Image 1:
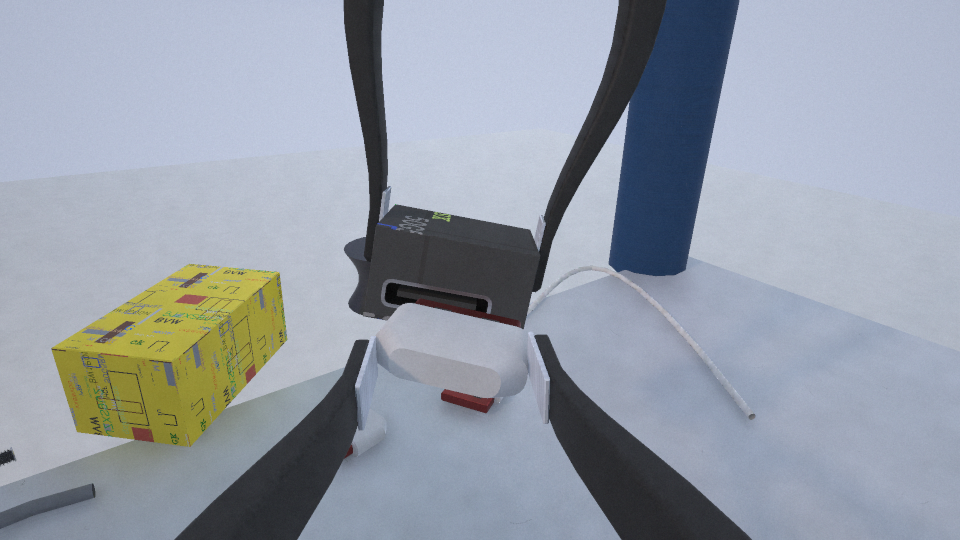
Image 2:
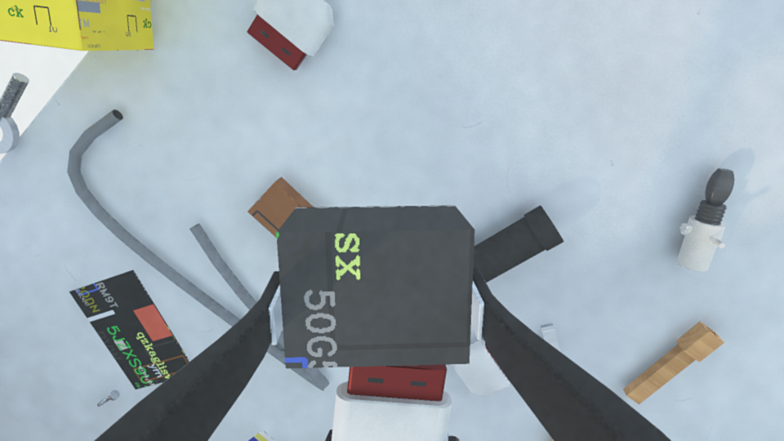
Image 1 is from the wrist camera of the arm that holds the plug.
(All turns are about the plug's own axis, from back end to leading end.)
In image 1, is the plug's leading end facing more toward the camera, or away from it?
away
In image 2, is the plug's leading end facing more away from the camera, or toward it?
toward
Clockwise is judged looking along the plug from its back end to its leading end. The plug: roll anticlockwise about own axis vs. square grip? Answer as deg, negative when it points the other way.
-11
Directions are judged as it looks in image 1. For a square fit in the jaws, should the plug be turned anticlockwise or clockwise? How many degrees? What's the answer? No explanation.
11 degrees anticlockwise
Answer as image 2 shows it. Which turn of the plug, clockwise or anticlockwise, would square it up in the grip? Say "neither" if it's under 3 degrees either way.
clockwise
